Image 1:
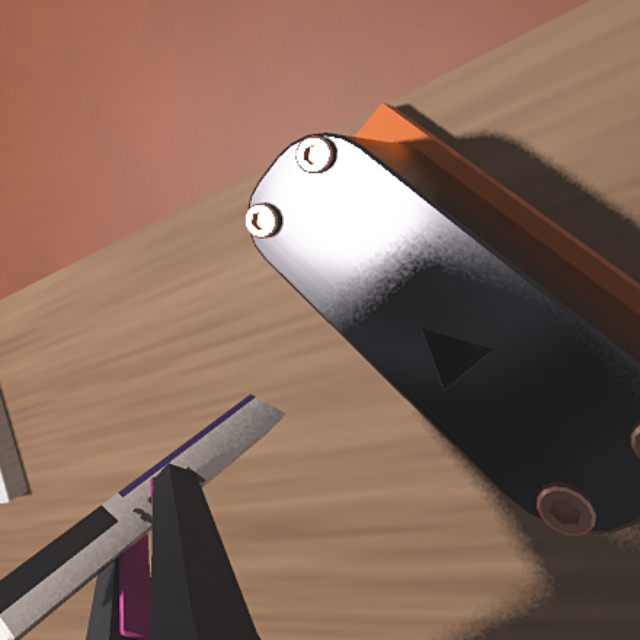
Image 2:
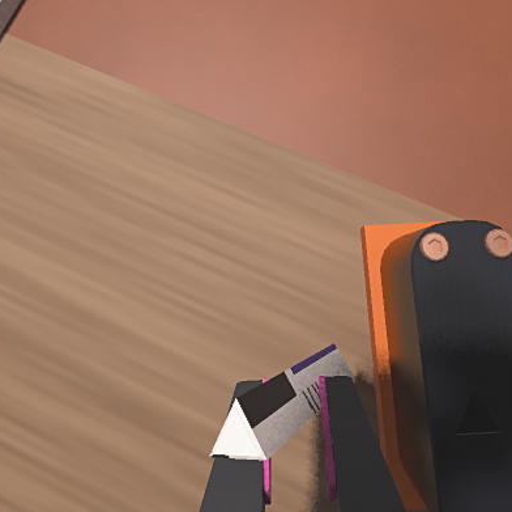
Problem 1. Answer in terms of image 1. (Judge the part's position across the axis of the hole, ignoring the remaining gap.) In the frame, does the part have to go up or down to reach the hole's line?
It has to go up in the frame.
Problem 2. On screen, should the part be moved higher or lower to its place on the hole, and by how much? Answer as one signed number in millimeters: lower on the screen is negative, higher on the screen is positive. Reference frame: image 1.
+14 mm
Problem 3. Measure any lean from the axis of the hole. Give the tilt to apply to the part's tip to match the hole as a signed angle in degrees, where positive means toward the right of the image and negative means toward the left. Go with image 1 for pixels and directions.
-11°
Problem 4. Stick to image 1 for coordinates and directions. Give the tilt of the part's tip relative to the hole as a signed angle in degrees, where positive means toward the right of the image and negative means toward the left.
+11°
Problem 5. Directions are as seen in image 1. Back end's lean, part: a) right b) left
b
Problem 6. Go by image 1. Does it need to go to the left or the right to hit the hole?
right
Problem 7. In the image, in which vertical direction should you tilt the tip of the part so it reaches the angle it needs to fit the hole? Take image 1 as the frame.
Down
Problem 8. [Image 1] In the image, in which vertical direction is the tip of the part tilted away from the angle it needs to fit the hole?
Up
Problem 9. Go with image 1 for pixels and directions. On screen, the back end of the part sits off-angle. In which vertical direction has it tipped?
Down
